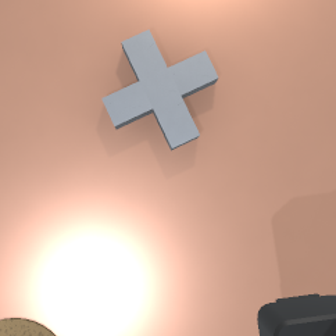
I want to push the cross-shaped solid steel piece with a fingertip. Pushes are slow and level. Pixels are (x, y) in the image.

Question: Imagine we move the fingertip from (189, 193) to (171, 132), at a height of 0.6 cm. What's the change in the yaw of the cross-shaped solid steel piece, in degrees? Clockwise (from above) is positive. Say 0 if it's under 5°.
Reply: 0
